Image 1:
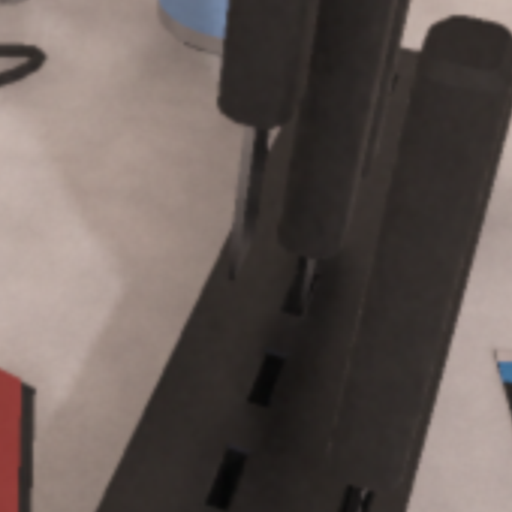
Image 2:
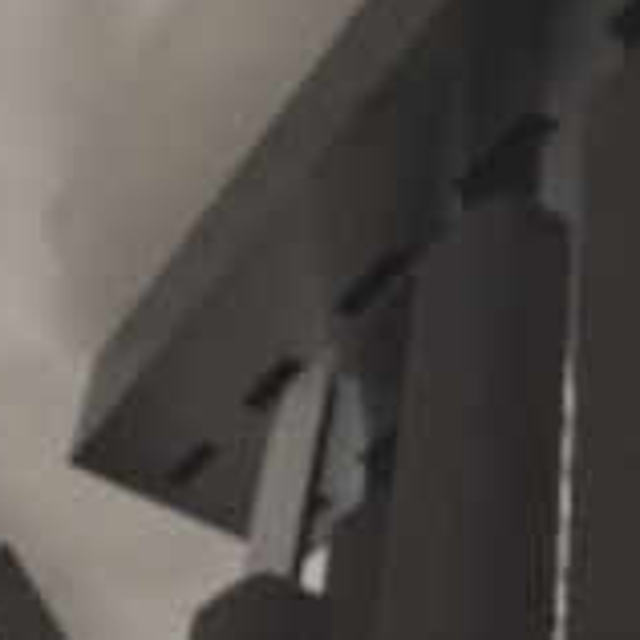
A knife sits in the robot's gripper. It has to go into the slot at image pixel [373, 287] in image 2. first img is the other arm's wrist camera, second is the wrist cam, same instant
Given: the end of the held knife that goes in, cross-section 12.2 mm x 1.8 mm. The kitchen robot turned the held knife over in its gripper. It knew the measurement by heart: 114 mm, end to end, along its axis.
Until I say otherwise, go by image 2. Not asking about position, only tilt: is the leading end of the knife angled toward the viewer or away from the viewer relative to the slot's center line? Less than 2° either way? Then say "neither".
neither
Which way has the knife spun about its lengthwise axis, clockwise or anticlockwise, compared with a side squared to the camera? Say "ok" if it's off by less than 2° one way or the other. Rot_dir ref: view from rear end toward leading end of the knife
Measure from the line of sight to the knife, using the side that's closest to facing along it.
clockwise
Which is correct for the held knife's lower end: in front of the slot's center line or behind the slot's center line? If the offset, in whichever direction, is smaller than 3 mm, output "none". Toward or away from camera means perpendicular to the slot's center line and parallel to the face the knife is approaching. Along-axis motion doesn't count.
in front
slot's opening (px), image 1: (266, 377)
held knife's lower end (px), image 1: (240, 262)
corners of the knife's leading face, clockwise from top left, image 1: (246, 244), (250, 245), (234, 280), (229, 279)
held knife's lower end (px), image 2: (313, 366)
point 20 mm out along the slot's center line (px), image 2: (357, 399)
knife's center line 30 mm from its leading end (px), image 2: (272, 568)
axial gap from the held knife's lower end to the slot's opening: 21.9 mm
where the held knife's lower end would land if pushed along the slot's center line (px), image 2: (334, 241)
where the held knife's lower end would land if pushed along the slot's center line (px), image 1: (226, 350)
